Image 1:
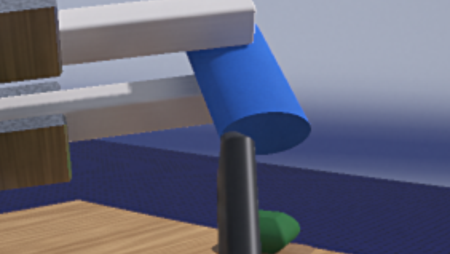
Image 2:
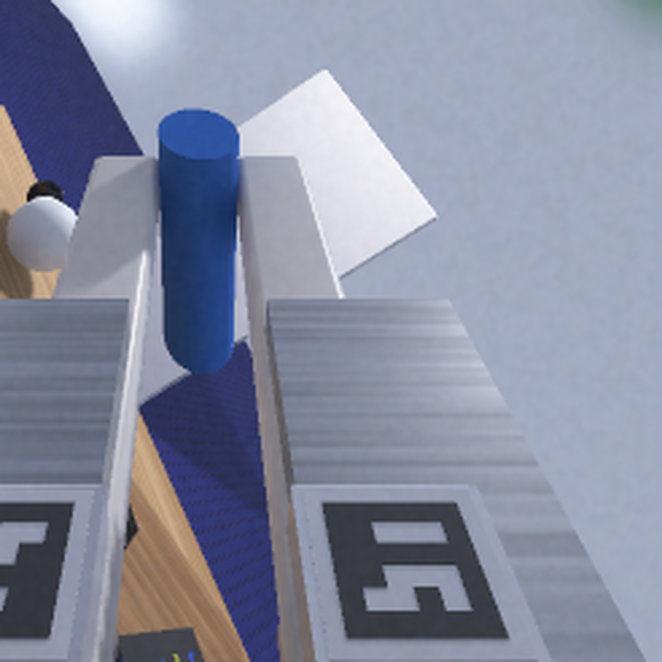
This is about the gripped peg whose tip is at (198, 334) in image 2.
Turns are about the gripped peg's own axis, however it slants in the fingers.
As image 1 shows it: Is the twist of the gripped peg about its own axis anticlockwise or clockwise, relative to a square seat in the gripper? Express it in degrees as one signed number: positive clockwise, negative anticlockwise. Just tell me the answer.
6.8
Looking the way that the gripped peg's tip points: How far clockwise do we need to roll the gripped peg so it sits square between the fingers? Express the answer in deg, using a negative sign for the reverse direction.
6.8
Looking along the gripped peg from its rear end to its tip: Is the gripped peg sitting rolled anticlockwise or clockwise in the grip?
anticlockwise
